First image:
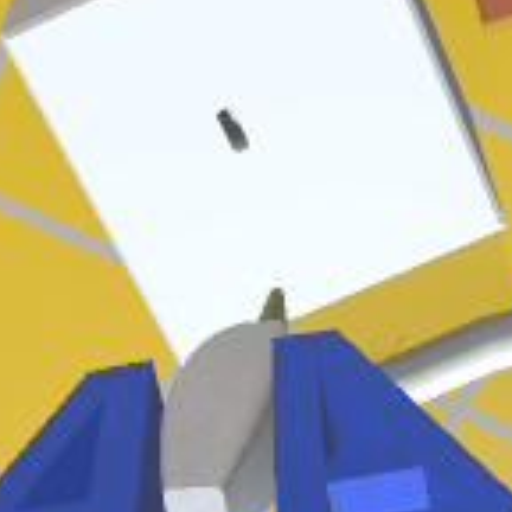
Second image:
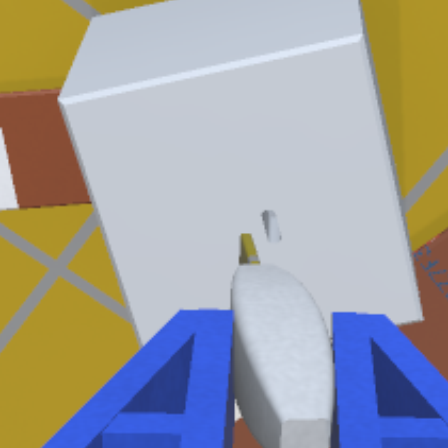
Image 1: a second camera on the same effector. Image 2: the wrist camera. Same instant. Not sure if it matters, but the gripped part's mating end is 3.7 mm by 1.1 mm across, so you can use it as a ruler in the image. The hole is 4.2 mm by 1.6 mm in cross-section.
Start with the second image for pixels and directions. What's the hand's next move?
Tilt the gripped part's rear end 9° to the left and 3° nearer to the camera, pivoting on its tip. Twist it 17° anticlockwise, as seen from its rear end. Move the gripped part 2.7 mm to the right and 7.2 mm further from the camera. Then push it straight in.
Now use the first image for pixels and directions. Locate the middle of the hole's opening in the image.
(233, 130)
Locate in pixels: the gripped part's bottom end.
(279, 308)
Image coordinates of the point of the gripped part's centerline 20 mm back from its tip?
(238, 413)
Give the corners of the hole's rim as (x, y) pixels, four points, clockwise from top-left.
(215, 113), (231, 106), (251, 146), (235, 154)
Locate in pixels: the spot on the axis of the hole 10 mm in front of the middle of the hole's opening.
(232, 168)
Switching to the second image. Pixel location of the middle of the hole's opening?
(271, 226)
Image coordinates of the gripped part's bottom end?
(245, 248)
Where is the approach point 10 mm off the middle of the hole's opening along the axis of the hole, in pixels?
(270, 260)
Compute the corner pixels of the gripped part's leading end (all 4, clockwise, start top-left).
(240, 232), (251, 232), (249, 265), (238, 265)
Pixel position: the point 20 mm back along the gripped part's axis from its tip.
(275, 346)
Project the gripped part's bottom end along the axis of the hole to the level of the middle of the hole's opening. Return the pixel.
(250, 165)
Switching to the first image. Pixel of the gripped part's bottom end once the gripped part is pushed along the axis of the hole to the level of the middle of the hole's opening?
(274, 201)
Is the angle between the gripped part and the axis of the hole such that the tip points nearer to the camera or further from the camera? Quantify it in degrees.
1° further
